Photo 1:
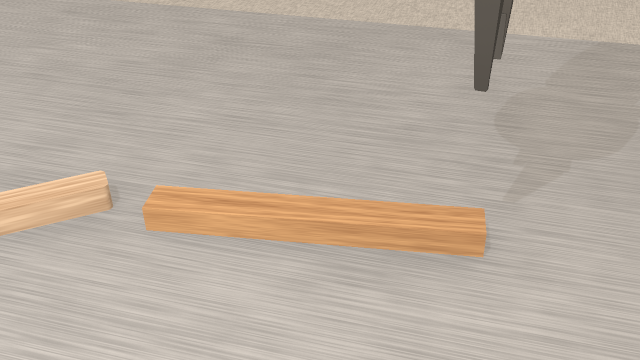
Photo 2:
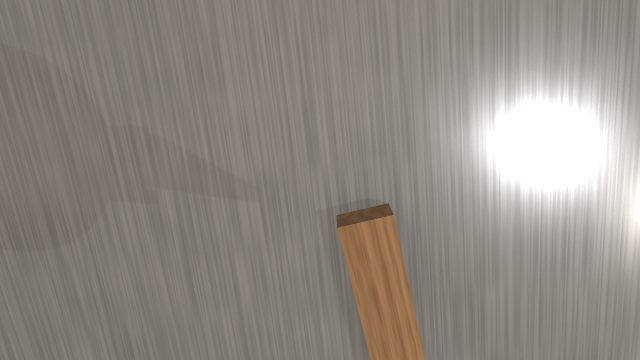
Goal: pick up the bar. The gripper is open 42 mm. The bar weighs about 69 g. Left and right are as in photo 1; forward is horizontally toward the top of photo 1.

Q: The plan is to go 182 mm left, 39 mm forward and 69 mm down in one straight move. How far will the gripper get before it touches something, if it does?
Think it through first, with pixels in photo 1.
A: Path of the gripper's tip: [488, 73] to [195, 148]
Height above the table: 117 mm to 47 mm
Nothing is in the way.
Answer: All the way
